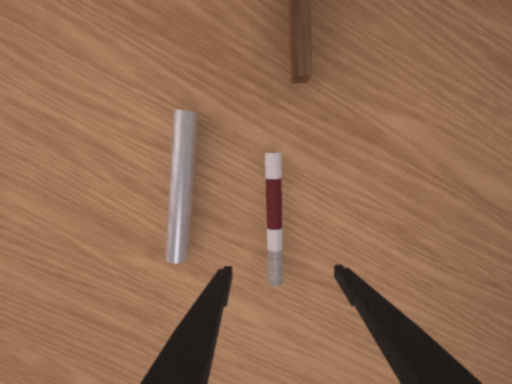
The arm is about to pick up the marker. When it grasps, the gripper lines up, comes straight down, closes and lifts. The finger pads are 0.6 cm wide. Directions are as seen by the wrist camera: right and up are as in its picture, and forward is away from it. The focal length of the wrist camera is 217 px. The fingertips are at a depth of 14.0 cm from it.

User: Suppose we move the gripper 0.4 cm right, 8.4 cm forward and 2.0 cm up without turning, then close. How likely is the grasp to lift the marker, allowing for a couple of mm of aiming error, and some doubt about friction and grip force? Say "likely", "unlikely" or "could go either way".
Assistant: could go either way

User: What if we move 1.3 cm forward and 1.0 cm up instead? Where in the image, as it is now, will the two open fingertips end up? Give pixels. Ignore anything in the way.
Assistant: (234, 250) and (327, 249)

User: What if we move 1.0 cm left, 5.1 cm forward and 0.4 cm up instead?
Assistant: (227, 245) and (301, 244)

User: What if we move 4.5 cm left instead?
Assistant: (163, 271) and (264, 270)

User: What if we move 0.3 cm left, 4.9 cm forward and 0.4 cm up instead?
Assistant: (234, 246) and (309, 245)

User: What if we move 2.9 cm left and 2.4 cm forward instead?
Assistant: (197, 260) and (283, 259)

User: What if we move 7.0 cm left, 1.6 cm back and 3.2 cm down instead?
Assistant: (107, 338) and (221, 337)

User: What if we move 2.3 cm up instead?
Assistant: (232, 235) and (333, 234)

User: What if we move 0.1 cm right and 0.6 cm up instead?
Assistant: (234, 262) and (335, 261)
